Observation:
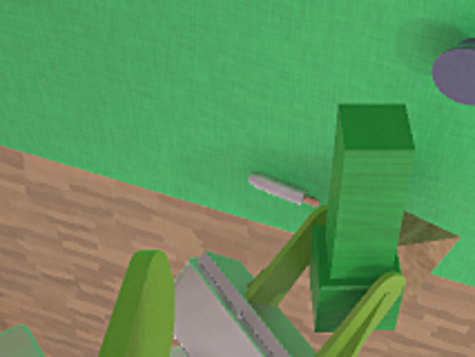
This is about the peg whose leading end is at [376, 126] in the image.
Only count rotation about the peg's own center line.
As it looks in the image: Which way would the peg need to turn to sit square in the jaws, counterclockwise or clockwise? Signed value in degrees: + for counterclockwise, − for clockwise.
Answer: 29

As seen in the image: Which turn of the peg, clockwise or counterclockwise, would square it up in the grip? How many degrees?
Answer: counterclockwise, 29 deg

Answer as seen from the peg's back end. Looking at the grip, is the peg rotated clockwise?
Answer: no

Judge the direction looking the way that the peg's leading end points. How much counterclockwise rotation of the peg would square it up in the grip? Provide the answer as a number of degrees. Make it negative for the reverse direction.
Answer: -29
